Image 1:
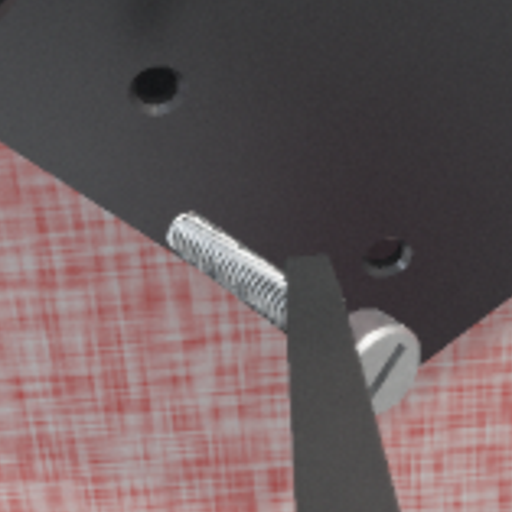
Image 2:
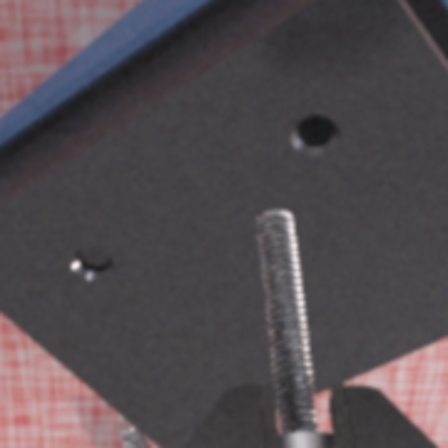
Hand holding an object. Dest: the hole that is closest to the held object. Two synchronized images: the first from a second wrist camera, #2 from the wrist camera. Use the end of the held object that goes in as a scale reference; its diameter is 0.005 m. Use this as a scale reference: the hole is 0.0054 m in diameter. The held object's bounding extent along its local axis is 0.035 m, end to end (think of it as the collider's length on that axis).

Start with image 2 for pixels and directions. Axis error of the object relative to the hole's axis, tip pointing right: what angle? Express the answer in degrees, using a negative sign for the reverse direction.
-9
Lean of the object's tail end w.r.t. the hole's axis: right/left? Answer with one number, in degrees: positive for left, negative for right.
-9
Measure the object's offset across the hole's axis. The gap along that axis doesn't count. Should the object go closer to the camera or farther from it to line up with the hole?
Farther
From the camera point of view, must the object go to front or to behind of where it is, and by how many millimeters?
To behind, 0.6 mm
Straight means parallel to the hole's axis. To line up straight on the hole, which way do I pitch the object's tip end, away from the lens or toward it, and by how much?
Away from the lens, 24°
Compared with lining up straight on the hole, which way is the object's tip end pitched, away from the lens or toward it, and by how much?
Toward the lens, 24°
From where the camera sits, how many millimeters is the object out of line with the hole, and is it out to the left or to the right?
5.0 mm, to the left
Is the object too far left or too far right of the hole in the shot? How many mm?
Left, 5.0 mm
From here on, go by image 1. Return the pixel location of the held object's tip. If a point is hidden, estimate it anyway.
(185, 231)
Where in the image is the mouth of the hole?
(157, 91)
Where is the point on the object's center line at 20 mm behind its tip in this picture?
(289, 306)
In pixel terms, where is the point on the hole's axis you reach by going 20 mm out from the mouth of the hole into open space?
(184, 193)
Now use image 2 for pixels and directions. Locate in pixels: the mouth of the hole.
(315, 135)
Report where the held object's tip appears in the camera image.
(274, 218)
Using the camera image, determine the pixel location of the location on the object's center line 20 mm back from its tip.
(290, 359)
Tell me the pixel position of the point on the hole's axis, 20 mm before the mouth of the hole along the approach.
(312, 220)
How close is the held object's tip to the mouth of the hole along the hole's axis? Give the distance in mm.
20.6 mm
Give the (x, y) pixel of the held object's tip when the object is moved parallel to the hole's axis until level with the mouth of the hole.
(281, 130)
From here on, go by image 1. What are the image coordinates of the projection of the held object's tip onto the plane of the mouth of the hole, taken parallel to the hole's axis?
(158, 124)
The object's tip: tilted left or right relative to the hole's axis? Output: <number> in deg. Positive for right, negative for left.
-24
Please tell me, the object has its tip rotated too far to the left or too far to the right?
Too far to the left.
